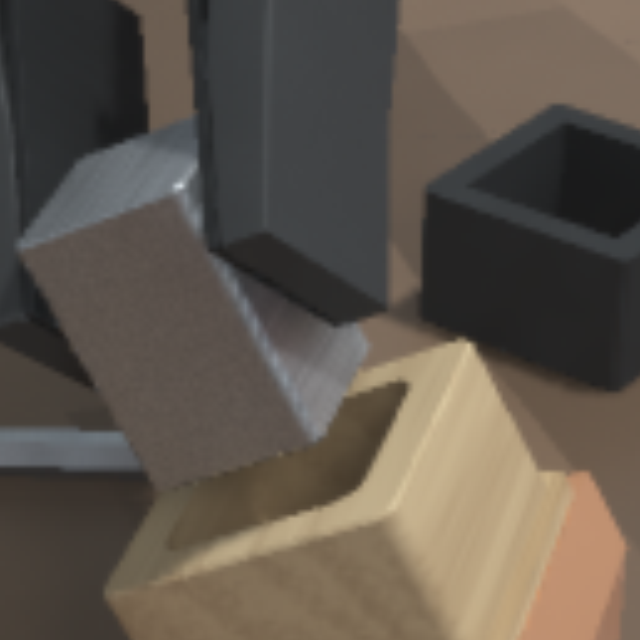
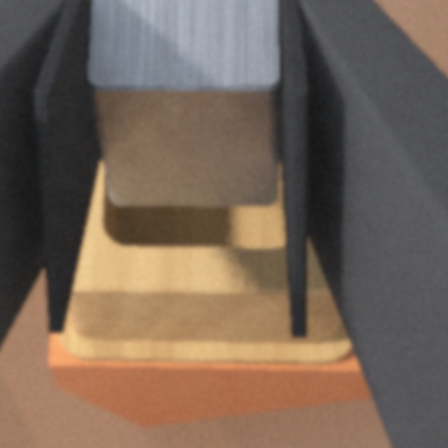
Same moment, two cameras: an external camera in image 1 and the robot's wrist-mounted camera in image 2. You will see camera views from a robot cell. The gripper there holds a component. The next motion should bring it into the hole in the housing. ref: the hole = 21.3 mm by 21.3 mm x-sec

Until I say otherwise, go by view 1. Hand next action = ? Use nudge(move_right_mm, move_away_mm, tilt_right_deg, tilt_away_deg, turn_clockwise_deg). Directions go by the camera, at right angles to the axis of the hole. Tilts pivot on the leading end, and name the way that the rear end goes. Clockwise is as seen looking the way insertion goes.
nudge(-0.1, 0.8, 0, 0, 0)
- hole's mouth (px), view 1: [288, 464]
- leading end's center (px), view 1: [264, 419]
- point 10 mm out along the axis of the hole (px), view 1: [237, 374]
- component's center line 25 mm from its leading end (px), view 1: [134, 187]
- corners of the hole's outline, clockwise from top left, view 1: [225, 435], [417, 373], [357, 496], [156, 556]
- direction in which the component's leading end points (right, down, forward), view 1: [0.47, 0.80, 0.38]
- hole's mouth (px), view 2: [200, 157]
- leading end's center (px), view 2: [194, 131]
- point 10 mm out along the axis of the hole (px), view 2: [197, 116]
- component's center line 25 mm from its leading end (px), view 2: [184, 12]
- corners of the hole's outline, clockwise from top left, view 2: [109, 73], [295, 72], [300, 248], [101, 246]
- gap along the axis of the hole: 5.2 mm
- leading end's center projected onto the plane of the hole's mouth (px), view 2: [196, 152]
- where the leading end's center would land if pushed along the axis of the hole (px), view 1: [291, 466]
